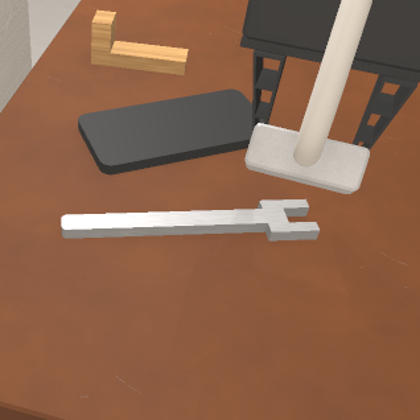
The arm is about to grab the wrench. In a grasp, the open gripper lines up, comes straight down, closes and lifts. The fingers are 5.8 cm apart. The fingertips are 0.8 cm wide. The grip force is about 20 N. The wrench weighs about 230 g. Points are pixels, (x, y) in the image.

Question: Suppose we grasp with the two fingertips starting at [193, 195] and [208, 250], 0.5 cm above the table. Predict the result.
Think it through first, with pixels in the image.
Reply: Way in: clear.
The fingers overlap it by 0.4 cm from their tips.
Width at the pads: 1.5 cm
Once gripped, the pads press on it head-on.
Weight: about 230 g
Center of mass: [199, 222], 0.1 cm horizontally from the middle of where it's gripped
The pads can hold that.
Answer: It's held firmly, and lifts cleanly.
